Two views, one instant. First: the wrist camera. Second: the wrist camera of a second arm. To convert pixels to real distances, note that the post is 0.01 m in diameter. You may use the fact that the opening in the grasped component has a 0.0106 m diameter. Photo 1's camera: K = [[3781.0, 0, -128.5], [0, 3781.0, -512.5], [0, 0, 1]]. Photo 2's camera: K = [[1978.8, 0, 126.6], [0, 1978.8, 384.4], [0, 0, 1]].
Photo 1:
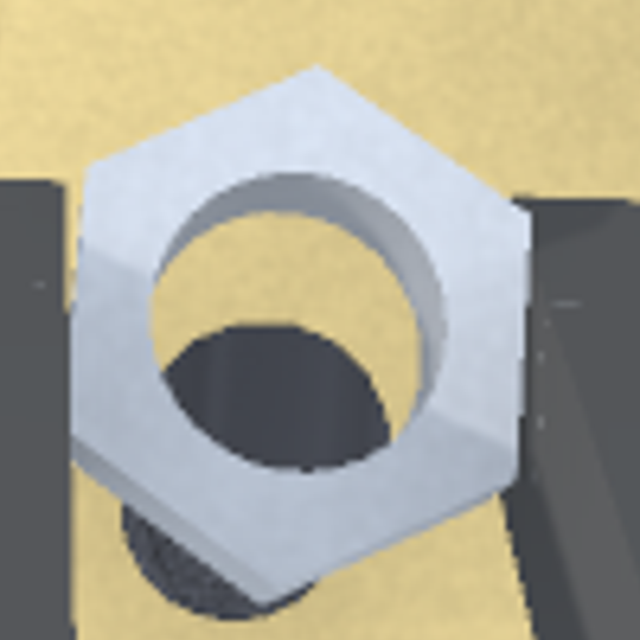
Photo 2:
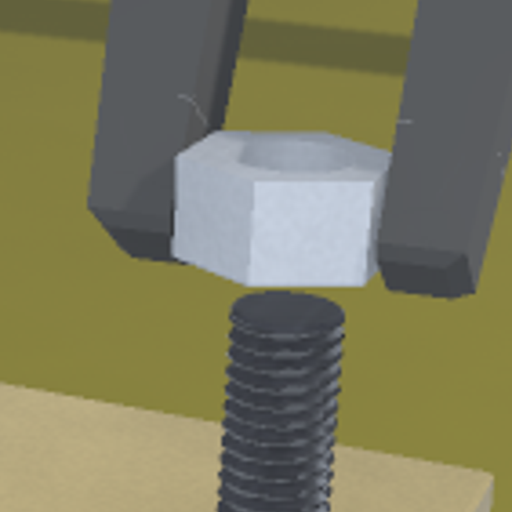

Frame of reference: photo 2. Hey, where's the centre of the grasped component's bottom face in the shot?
(283, 257)
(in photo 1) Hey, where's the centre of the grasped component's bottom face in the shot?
(280, 352)
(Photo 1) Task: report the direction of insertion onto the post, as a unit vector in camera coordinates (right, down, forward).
[0.03, 0.35, 0.94]
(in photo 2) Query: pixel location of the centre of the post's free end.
(288, 307)
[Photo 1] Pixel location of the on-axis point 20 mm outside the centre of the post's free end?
(310, 379)
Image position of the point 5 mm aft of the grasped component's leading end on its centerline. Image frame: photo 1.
(290, 334)
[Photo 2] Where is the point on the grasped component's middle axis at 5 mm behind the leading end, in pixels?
(288, 198)
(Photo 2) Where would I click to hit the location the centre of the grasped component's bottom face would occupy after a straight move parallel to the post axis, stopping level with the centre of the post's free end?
(279, 318)
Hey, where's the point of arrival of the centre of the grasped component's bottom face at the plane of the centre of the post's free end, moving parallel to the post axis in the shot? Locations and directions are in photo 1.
(270, 371)
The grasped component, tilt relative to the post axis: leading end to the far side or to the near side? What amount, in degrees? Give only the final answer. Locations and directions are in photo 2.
0°
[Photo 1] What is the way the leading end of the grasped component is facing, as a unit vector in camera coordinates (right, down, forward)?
[0.03, 0.35, 0.94]
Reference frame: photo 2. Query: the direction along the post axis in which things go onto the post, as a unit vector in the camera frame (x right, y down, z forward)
[-0.04, 0.93, 0.36]
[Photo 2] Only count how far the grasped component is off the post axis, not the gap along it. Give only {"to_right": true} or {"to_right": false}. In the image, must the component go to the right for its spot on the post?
{"to_right": true}
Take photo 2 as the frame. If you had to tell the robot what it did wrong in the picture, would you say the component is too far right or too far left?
I'd say it's too far left.
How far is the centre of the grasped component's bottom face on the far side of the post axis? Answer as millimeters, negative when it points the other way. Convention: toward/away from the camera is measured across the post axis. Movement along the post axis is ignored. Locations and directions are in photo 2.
-2.8
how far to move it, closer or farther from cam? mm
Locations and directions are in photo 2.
farther, 2.8 mm
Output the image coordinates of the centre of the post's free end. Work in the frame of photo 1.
(268, 446)
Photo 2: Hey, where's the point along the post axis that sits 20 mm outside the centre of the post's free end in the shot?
(305, 71)
